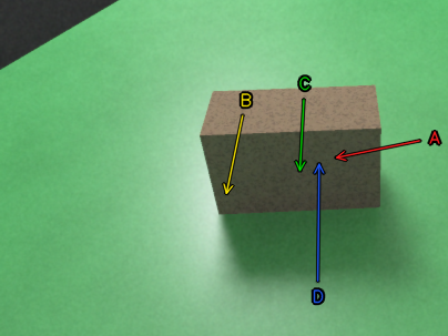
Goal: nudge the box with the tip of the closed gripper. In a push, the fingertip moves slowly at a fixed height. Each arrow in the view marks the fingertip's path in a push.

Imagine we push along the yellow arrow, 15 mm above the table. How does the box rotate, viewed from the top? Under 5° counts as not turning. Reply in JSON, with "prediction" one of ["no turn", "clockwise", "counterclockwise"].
{"prediction": "counterclockwise"}

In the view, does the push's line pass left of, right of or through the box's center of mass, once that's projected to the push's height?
Left of it

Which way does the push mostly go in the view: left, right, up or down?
down
